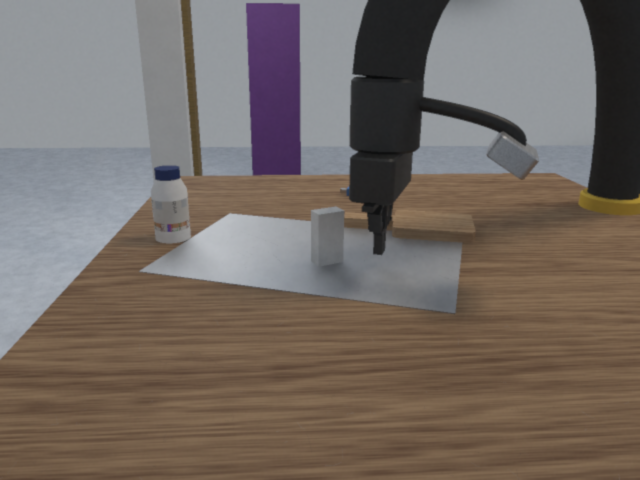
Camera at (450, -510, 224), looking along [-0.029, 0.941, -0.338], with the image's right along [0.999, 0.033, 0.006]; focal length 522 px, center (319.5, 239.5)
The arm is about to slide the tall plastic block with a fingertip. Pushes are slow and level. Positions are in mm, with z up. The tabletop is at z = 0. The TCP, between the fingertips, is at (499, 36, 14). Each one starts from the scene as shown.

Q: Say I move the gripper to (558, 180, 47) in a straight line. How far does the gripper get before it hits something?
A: All the way

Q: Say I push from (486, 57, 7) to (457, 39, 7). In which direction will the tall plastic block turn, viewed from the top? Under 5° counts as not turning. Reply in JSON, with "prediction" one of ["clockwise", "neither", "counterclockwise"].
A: {"prediction": "clockwise"}

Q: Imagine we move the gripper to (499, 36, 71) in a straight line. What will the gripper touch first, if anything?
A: Nothing
